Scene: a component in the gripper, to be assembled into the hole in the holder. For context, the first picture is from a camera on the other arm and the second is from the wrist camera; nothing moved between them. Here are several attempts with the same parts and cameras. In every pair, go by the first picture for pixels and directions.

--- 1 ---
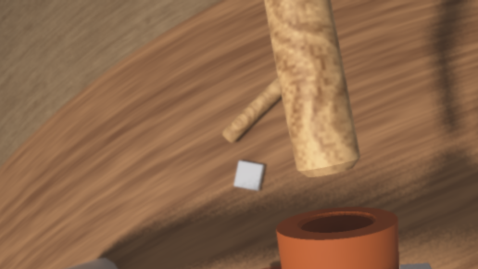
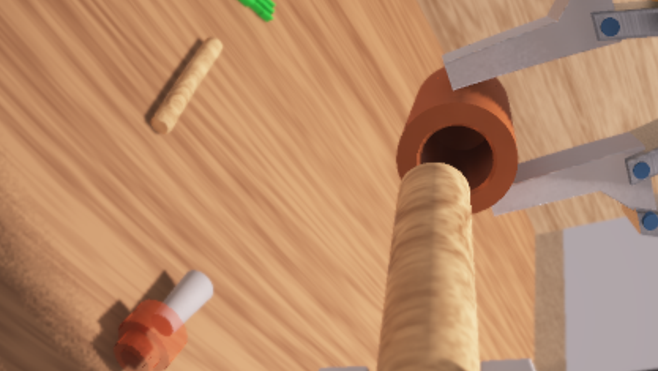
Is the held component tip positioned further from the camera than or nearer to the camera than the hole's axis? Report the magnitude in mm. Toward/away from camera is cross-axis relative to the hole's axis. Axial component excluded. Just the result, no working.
5.1 mm further
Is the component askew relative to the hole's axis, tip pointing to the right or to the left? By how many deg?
7° right
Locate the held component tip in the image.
(330, 171)
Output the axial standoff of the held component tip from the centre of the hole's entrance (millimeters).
10.7

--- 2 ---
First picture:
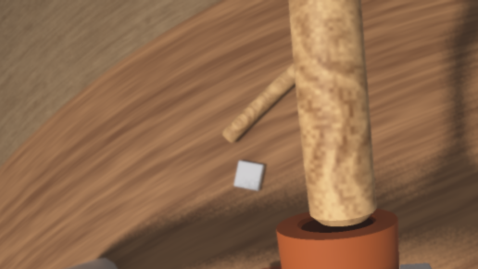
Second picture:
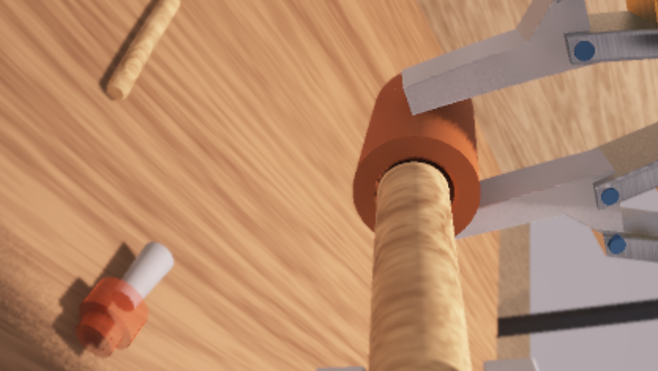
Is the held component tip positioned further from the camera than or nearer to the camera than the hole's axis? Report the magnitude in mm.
0.0 mm
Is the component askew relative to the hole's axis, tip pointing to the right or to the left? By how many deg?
1° right
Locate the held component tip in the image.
(344, 218)
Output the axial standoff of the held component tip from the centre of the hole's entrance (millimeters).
0.5

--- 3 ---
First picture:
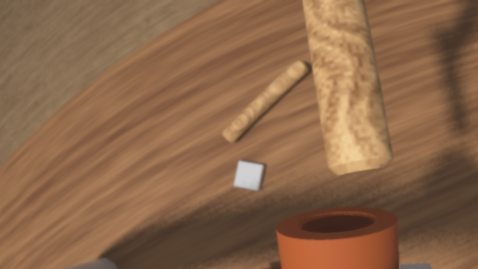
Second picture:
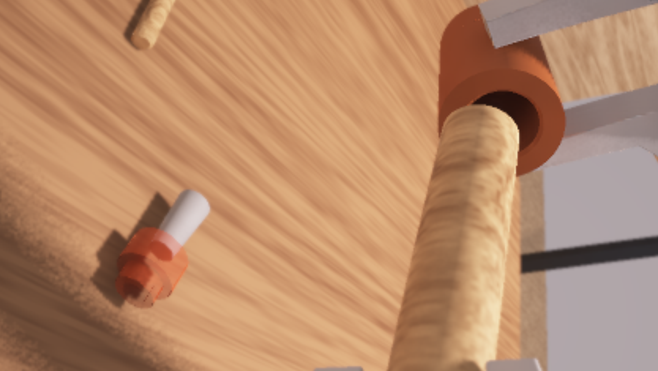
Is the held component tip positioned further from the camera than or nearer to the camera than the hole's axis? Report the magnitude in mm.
2.9 mm further
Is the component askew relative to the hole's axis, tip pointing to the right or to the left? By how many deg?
6° right
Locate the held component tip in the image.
(362, 172)
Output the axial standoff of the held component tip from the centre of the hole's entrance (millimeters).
10.3
